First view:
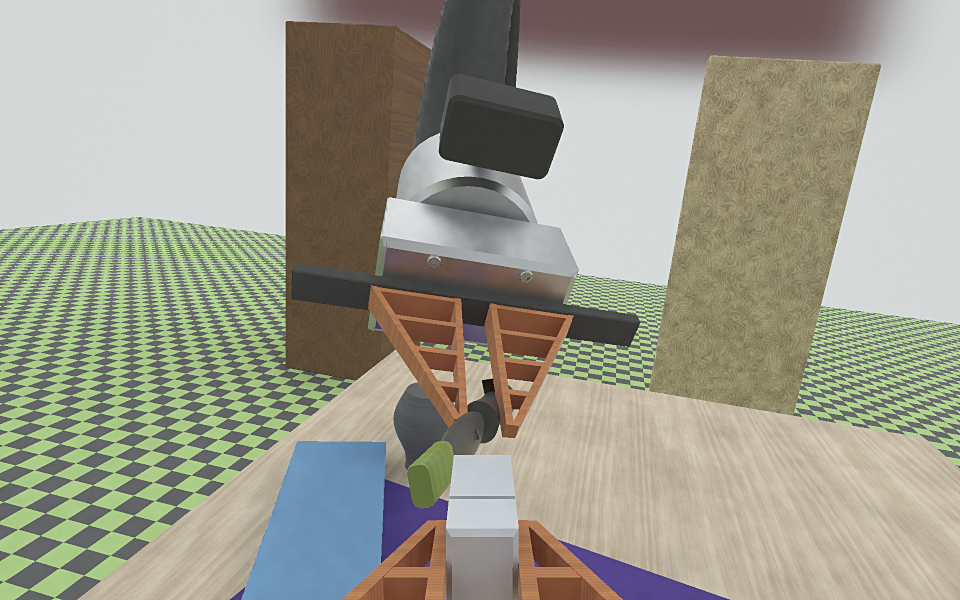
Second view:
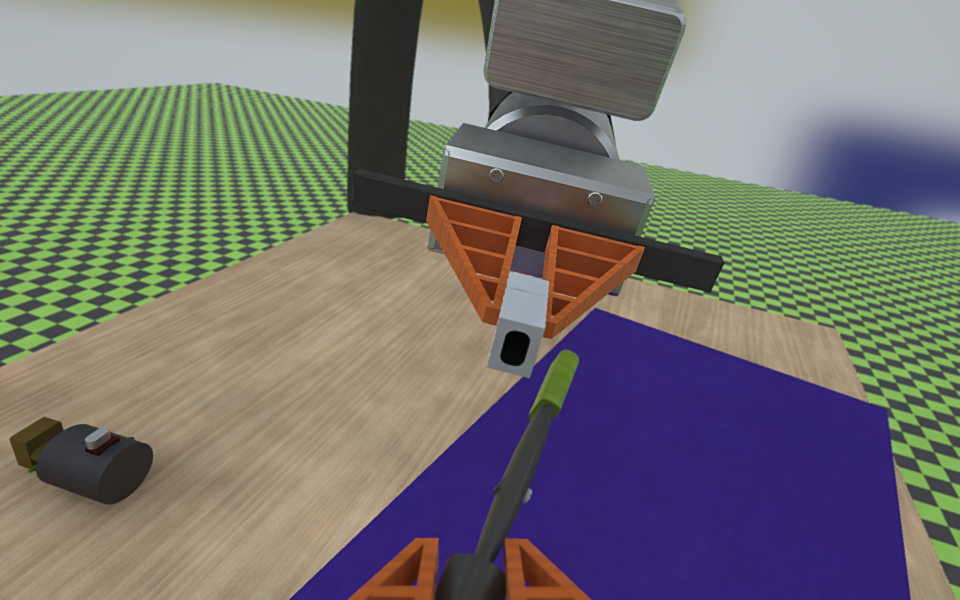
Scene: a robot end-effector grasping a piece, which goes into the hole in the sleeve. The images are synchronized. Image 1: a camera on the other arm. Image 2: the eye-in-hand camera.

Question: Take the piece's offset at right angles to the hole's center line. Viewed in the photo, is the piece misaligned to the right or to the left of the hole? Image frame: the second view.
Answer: Right
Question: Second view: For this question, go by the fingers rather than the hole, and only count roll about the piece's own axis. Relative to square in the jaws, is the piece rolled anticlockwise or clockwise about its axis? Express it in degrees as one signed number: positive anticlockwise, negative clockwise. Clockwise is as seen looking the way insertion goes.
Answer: -20.7
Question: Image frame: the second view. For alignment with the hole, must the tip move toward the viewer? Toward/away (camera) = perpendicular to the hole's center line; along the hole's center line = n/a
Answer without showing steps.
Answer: Yes
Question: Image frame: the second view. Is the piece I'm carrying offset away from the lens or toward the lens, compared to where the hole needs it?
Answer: It's offset away from the lens.
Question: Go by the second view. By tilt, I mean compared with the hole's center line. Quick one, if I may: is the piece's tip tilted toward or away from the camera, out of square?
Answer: Toward
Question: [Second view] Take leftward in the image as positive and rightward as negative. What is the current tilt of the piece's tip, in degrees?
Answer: -13.5°
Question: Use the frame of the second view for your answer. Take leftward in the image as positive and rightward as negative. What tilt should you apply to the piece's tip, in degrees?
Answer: 13.5°
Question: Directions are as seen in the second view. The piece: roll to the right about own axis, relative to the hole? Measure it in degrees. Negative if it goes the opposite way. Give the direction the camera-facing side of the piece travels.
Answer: 12.5
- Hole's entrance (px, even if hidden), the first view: (482, 490)
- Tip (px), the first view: (420, 486)
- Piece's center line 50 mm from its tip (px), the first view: (477, 424)
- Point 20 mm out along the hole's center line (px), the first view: (482, 444)
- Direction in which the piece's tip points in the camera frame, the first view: [-0.21, 0.03, -0.98]
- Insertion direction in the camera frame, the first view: [0.00, 0.19, -0.98]
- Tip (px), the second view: (564, 363)
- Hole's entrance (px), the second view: (515, 348)
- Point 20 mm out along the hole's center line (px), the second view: (505, 404)
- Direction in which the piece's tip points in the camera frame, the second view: [0.37, -0.56, 0.74]
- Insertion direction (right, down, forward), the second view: [0.14, -0.49, 0.86]
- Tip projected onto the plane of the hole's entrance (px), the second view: (564, 360)
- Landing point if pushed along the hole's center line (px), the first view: (419, 489)
